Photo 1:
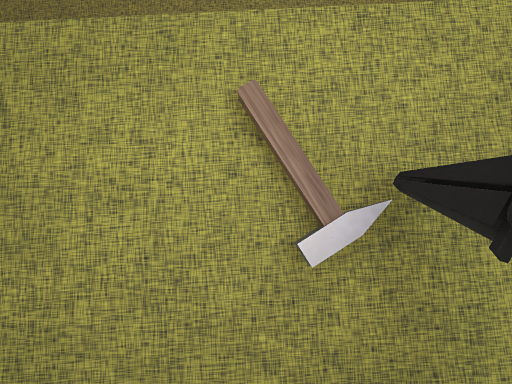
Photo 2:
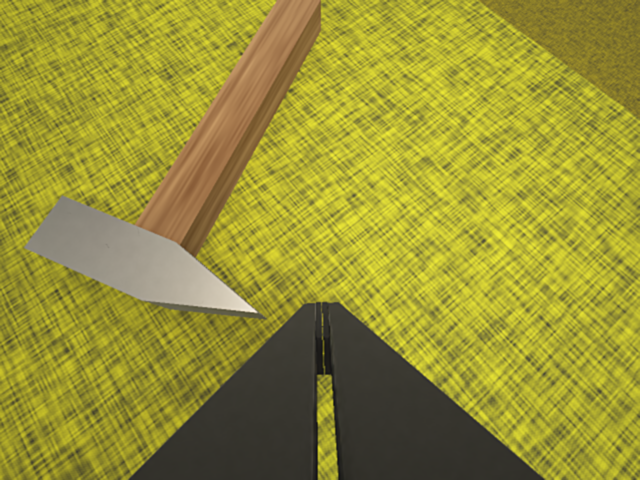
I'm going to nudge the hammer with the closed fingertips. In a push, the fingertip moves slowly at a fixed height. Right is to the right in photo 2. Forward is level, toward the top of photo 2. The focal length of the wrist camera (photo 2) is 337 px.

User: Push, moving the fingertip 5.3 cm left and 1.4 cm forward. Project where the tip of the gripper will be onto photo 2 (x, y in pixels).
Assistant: (201, 284)

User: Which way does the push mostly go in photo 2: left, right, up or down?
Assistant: left

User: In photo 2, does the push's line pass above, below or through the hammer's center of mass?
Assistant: Below it

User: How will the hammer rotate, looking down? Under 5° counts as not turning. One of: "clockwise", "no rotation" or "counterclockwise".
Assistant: clockwise
